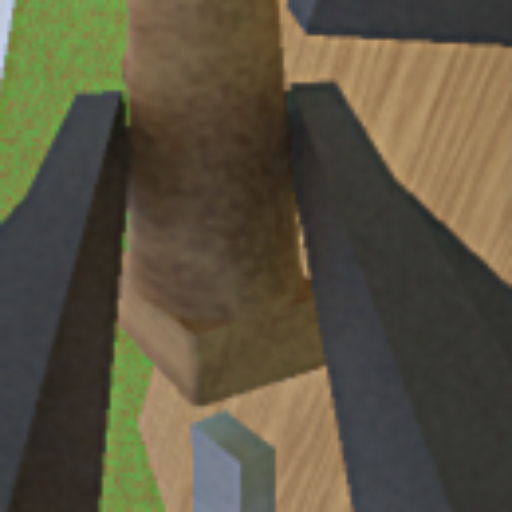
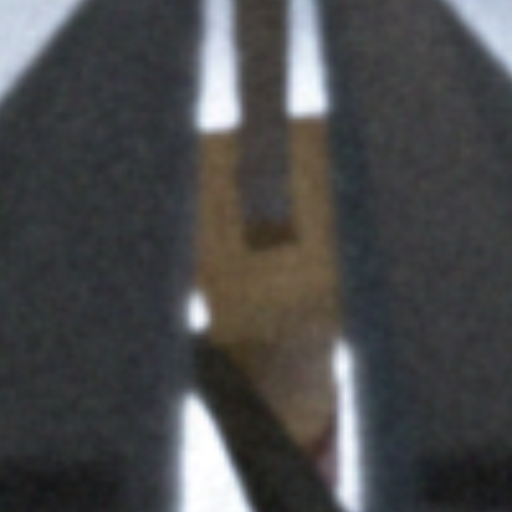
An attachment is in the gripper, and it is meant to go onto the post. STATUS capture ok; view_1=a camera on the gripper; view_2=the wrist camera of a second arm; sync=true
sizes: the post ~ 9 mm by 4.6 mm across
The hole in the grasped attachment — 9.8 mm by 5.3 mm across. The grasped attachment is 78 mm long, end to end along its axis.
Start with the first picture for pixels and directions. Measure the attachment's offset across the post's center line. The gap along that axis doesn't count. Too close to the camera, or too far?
Too far.
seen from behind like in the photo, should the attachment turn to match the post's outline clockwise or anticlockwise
anticlockwise
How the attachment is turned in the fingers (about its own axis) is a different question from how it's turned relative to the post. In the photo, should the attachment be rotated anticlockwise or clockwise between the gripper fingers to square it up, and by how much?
It should be rotated 26° clockwise between the fingers.
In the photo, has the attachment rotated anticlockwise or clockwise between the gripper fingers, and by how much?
It has rotated 26° anticlockwise between the fingers.
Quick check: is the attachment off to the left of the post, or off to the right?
It's off to the left.
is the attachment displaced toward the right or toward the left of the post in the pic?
toward the left
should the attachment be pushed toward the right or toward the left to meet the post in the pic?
toward the right
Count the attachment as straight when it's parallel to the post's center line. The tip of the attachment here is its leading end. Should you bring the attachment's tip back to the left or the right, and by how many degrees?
The left, 2°
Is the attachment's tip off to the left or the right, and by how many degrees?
The right, 2°
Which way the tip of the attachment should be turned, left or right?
It should be turned to the left.
